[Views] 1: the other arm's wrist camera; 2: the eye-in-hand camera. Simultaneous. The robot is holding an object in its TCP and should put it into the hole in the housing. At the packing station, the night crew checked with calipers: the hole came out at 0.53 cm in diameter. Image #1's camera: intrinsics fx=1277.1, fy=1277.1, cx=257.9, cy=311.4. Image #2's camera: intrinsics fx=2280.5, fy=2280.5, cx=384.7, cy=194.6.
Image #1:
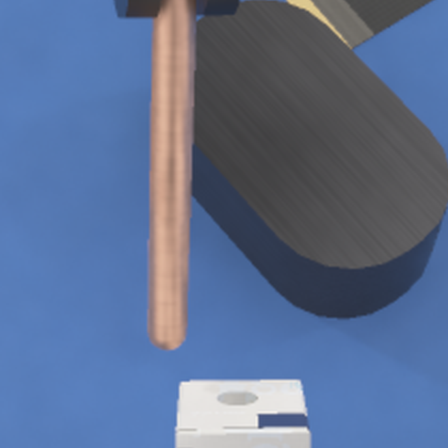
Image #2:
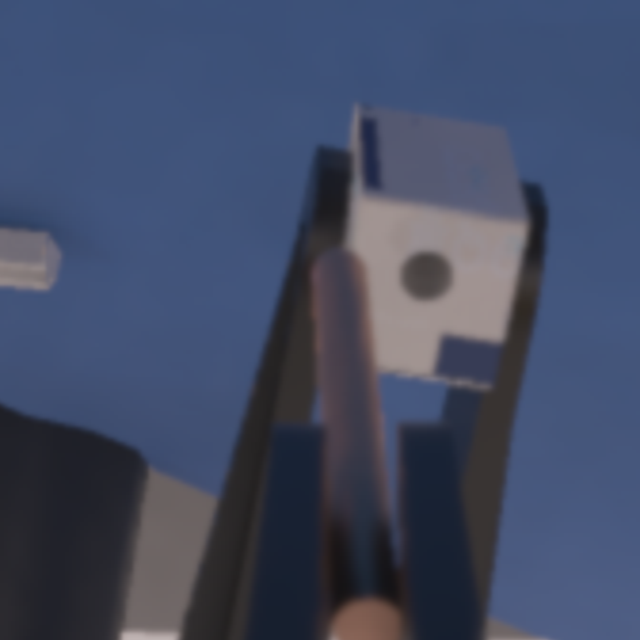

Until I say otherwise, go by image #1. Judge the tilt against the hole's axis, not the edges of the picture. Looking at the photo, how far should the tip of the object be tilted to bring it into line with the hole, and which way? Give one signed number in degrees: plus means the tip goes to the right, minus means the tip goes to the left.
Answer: 3°

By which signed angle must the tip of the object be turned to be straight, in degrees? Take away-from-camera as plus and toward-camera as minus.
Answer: -7°

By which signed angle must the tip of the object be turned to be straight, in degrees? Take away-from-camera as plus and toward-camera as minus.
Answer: -7°

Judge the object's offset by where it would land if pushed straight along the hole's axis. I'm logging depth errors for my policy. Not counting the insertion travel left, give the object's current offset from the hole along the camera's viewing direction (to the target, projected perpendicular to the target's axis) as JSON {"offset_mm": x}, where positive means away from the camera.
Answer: {"offset_mm": 2.5}

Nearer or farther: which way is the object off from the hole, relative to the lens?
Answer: Farther

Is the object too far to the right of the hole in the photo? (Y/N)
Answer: N
